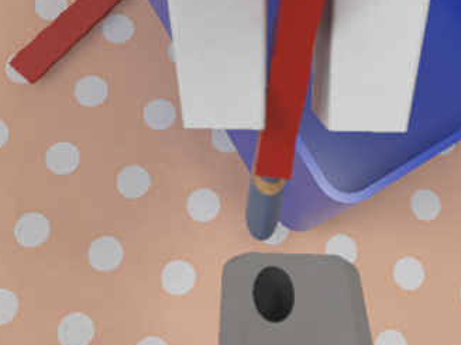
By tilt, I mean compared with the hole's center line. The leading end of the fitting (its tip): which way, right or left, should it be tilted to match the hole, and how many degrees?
Right, 4°
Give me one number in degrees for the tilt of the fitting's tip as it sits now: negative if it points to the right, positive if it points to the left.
+4°
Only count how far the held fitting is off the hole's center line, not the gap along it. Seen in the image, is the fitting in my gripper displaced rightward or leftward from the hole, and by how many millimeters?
Leftward, 2.1 mm
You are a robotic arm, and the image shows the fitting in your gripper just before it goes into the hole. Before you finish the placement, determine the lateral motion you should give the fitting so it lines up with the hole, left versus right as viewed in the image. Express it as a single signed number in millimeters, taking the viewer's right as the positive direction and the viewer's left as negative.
+2.1 mm
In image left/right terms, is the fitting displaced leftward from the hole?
Yes
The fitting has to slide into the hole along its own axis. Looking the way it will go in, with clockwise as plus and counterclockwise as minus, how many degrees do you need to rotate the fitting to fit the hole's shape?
-3°
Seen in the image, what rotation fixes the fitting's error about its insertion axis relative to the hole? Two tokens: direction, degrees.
anticlockwise 3
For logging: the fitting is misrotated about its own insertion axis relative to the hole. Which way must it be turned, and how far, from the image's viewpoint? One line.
counterclockwise 3 degrees
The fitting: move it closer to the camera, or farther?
Closer
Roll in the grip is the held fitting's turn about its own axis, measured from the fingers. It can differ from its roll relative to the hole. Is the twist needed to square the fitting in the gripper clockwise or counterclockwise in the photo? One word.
counterclockwise
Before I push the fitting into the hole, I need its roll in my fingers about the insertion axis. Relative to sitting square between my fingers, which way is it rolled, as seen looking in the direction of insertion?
Clockwise
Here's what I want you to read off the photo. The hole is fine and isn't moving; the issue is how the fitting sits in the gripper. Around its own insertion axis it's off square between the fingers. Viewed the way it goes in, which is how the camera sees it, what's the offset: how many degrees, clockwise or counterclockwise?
3 degrees clockwise
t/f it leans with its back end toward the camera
true
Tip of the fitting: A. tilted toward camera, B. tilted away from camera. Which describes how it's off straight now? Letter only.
B
